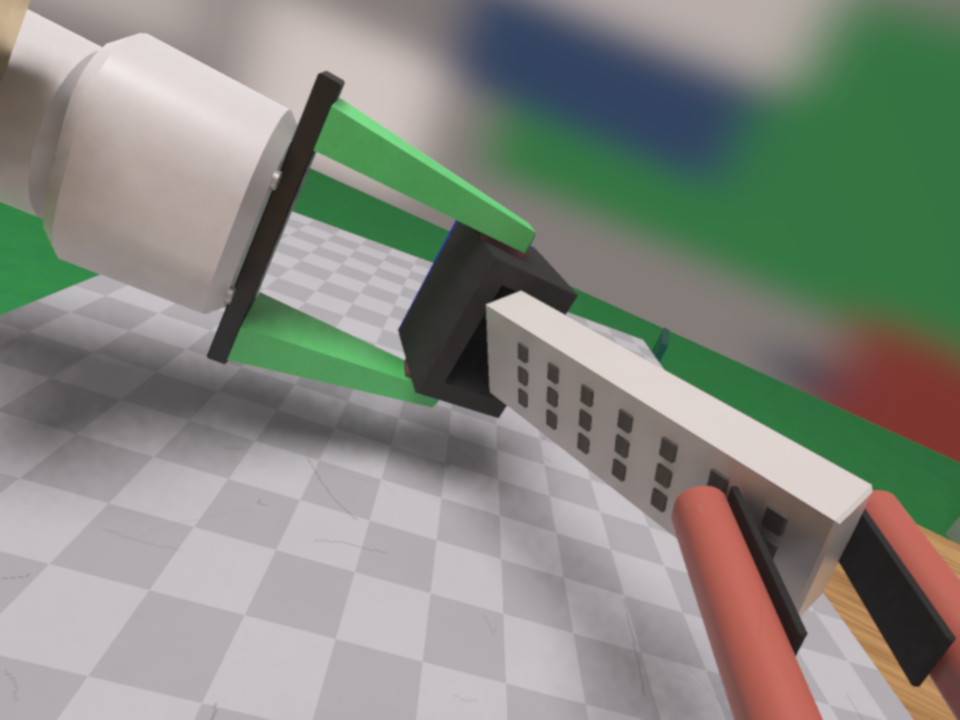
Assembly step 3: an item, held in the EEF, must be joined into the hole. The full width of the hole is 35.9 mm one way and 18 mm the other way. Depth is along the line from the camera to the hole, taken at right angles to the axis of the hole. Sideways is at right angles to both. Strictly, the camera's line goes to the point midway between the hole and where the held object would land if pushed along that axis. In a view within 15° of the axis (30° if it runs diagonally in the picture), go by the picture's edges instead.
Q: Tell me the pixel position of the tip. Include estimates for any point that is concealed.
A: x=503, y=342
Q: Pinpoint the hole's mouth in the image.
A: x=496, y=344
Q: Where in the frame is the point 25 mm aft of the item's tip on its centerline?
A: x=560, y=380
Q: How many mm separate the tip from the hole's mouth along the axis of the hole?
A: 3.0 mm
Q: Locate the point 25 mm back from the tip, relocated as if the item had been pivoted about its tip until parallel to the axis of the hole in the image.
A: x=530, y=388
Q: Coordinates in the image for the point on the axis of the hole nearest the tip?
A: x=499, y=349
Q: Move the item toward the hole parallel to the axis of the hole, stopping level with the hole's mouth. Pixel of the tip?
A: x=500, y=337
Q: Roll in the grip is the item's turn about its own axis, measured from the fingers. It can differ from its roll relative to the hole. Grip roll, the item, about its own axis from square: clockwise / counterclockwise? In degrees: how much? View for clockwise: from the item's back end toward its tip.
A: 3° counterclockwise
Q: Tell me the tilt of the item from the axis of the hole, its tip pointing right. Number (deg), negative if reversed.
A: -19
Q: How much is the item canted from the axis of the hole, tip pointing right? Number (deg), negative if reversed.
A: -19
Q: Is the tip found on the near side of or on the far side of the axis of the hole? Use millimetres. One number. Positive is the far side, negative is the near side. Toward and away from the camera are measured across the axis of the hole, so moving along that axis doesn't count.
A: -1.8
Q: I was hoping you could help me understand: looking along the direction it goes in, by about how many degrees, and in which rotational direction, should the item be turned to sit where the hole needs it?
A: 33° clockwise
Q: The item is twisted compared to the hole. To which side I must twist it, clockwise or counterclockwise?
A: Clockwise
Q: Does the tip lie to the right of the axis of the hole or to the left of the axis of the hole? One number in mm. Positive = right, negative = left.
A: 2.3
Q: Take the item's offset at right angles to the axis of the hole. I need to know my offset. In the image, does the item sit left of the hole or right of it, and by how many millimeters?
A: Right of it, 2.3 mm
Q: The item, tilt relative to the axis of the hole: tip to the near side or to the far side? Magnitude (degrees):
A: 10° to the near side
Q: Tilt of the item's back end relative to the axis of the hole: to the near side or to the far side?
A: far side
